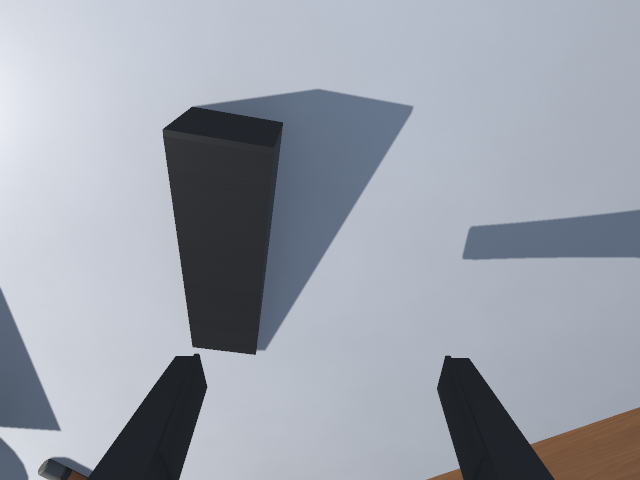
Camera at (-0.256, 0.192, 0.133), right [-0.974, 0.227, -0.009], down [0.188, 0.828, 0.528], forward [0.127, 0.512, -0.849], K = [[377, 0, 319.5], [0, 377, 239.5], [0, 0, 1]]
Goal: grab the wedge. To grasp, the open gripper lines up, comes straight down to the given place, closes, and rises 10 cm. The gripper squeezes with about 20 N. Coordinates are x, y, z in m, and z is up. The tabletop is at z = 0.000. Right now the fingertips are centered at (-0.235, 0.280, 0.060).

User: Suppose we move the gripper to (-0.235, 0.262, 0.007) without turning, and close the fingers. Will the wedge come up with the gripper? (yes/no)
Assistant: no

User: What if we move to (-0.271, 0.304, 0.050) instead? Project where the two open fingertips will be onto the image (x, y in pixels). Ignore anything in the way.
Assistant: (338, 376) and (544, 378)

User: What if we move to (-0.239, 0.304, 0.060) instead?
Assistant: (243, 415) and (457, 417)
